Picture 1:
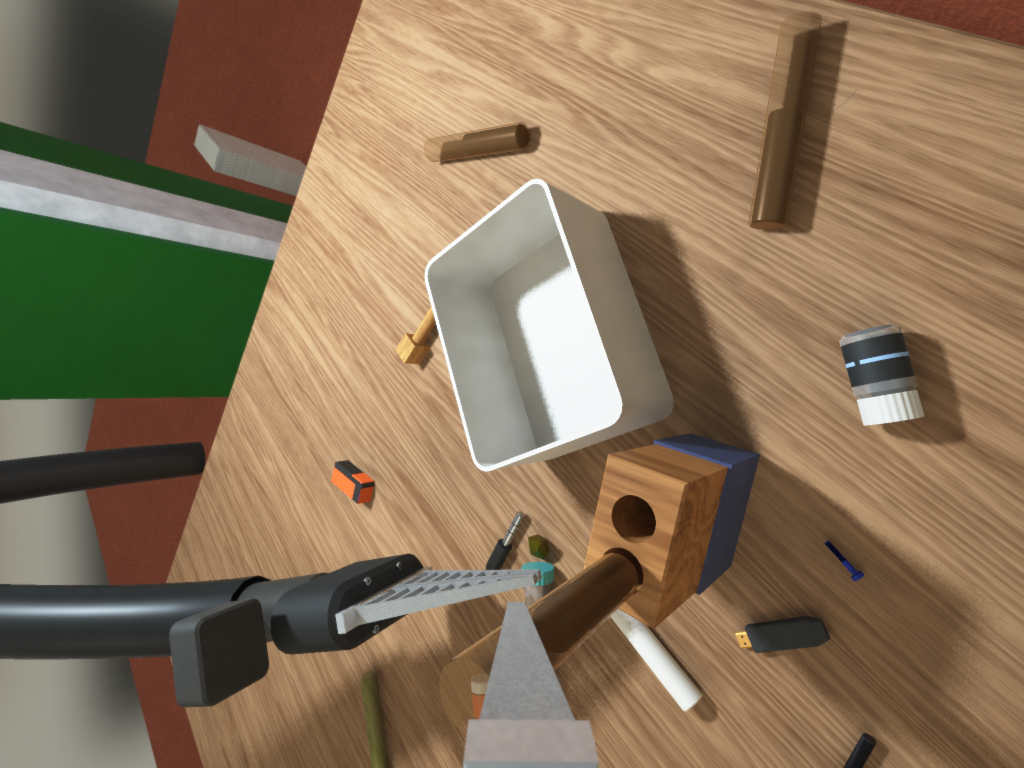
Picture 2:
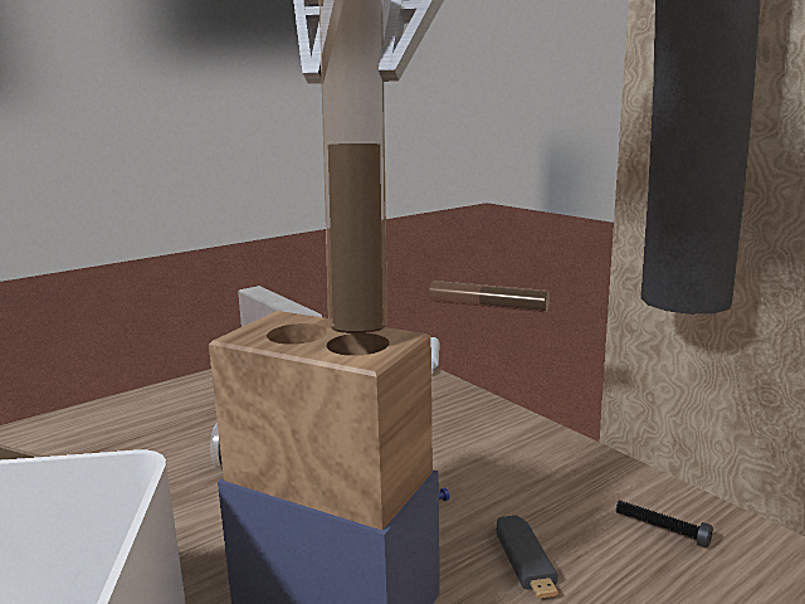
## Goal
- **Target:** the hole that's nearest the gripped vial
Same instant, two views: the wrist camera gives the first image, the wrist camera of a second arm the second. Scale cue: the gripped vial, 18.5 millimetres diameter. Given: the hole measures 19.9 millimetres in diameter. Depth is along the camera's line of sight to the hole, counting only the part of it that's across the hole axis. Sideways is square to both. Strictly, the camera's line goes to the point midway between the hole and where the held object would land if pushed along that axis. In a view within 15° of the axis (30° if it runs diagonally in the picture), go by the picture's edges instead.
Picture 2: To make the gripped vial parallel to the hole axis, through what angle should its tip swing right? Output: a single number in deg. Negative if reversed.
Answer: 1
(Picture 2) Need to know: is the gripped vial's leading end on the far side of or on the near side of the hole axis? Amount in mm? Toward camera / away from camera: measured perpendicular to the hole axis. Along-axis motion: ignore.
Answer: 1 mm to the far side
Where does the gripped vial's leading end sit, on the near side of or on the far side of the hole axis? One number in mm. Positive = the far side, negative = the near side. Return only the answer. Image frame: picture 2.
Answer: 1
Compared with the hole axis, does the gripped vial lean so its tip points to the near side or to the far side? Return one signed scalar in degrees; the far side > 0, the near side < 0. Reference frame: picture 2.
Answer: -7
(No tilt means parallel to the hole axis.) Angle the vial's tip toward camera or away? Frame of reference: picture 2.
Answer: away
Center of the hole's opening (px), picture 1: x=621, y=571
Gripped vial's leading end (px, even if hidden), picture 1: x=617, y=575
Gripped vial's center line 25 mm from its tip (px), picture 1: x=592, y=595
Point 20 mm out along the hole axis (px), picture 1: x=597, y=585
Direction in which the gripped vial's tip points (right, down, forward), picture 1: [0.54, 0.02, 0.84]
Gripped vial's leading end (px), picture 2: x=357, y=327
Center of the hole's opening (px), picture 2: x=358, y=343
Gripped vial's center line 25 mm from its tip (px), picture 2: x=356, y=248
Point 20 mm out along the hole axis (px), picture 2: x=355, y=282
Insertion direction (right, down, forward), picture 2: [0.03, 0.96, 0.28]
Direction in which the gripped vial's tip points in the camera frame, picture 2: [0.01, 0.99, 0.17]
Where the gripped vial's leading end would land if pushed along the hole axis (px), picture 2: x=358, y=342
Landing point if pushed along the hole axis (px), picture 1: x=623, y=571
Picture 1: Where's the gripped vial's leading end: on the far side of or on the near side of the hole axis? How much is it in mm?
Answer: 1 mm to the near side
